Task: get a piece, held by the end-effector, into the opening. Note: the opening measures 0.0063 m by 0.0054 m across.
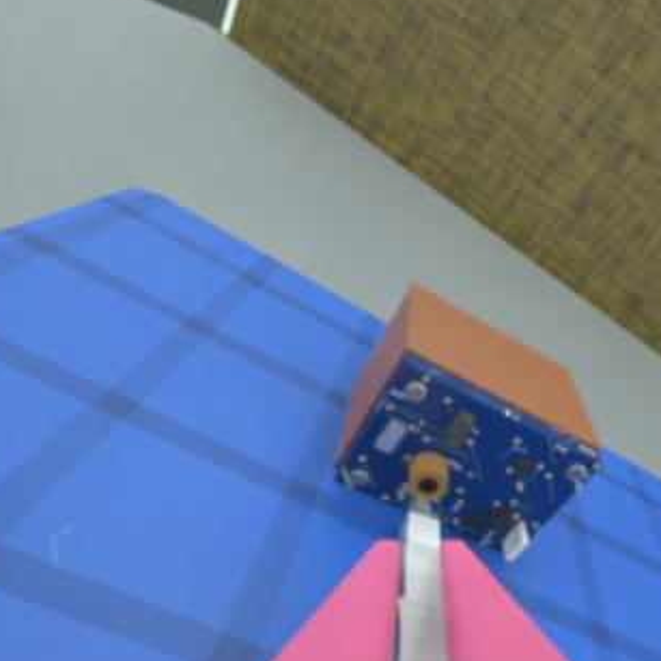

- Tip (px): (419, 505)
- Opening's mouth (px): (428, 486)
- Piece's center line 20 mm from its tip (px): (419, 562)
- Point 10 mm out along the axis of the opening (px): (427, 511)
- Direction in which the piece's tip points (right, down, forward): [0.00, -0.56, 0.83]
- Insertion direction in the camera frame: [0.02, -0.59, 0.81]

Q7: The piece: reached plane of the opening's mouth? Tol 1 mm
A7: No
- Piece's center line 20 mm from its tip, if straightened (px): (417, 564)

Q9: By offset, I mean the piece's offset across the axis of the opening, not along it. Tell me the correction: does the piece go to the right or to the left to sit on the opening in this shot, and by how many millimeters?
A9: To the right, 2.0 millimeters

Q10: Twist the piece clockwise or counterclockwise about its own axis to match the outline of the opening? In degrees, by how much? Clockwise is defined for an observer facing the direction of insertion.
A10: Unclear from this view: somewhere between 14 deg clockwise and 19 deg counterclockwise. A closer look or another angle would help.
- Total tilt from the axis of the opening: 3 deg
